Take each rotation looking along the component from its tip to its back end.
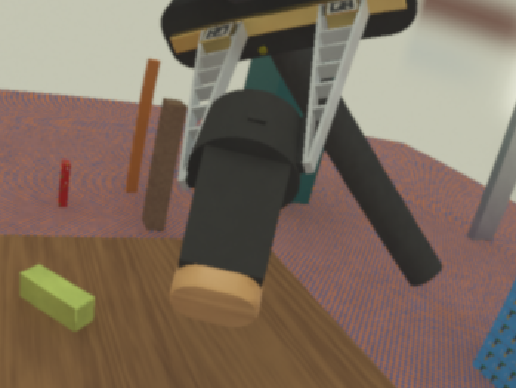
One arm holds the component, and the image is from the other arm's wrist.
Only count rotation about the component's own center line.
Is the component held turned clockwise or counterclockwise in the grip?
Clockwise
